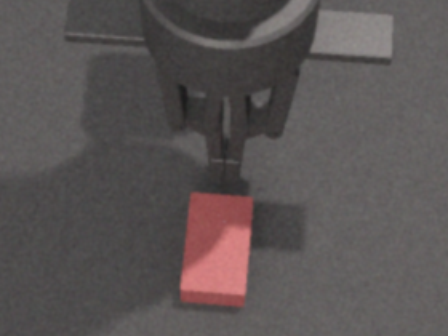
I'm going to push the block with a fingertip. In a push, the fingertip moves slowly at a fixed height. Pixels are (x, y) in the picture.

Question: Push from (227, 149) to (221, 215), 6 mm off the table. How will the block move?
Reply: It slides along with almost no turn.
